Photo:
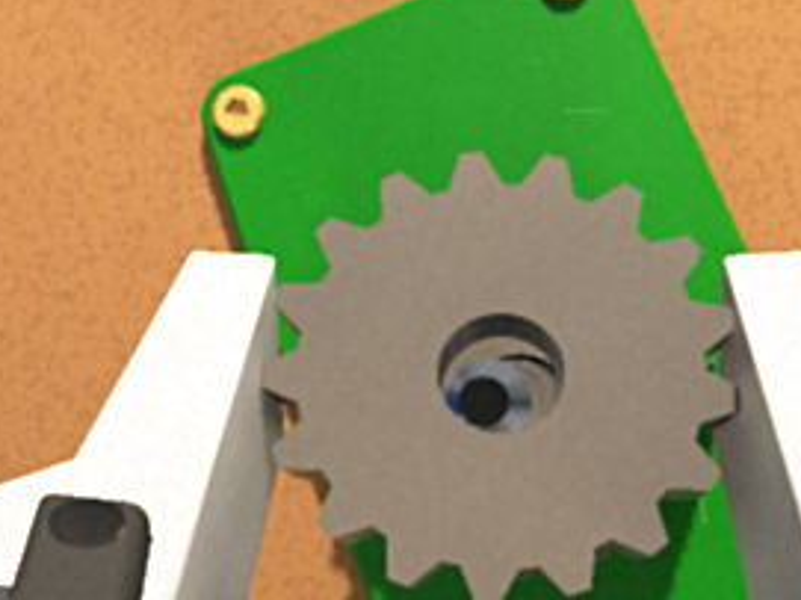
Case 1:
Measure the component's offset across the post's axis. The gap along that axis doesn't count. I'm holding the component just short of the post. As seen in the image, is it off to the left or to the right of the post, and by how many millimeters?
To the right, 3.3 mm

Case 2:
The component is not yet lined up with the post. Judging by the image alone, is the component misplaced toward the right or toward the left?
Toward the right

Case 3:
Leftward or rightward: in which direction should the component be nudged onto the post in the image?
Leftward

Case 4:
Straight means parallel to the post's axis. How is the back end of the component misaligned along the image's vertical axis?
Tilted up

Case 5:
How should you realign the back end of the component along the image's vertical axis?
Tilt it down

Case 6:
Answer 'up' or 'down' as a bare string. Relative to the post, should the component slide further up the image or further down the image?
down

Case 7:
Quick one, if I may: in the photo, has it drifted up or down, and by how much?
Up, 0.9 mm

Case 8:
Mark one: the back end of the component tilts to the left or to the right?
right

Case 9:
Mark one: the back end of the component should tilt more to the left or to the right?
left
